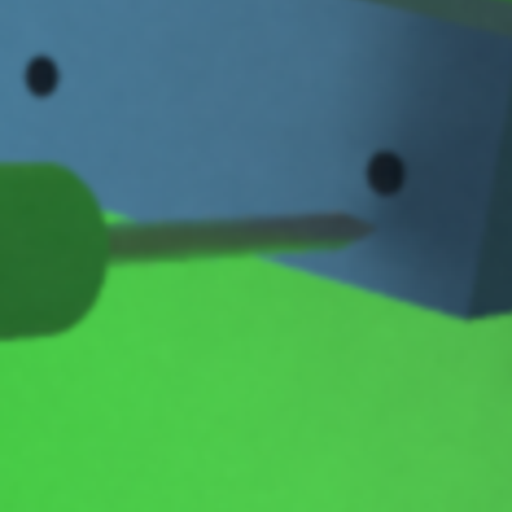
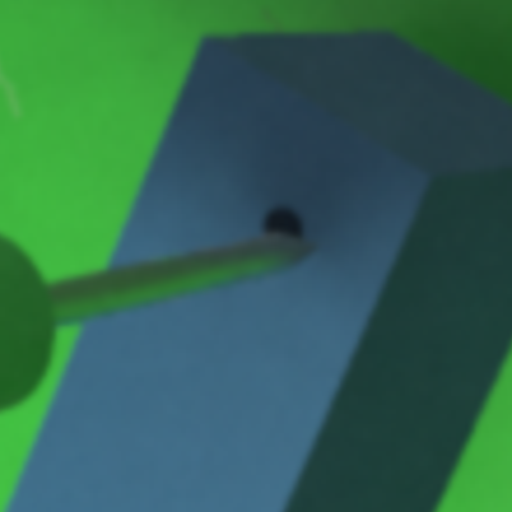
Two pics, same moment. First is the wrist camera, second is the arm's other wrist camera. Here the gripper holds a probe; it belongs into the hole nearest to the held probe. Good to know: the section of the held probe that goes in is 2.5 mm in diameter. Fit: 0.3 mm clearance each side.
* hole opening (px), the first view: (385, 173)
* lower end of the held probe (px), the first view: (374, 228)
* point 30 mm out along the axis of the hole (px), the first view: (74, 193)
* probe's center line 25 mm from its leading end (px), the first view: (100, 245)
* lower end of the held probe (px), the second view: (315, 246)
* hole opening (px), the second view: (282, 230)
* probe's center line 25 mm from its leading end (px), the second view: (40, 307)
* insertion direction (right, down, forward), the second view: [0.40, -0.05, 0.91]
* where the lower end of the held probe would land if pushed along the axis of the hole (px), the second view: (329, 243)
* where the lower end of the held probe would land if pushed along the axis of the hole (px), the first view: (388, 226)
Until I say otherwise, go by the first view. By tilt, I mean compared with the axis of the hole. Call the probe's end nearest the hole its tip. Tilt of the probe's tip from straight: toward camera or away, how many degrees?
Toward, 3°
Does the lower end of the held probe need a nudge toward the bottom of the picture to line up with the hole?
no
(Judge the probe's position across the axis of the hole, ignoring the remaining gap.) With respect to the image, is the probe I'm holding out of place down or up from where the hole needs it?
down
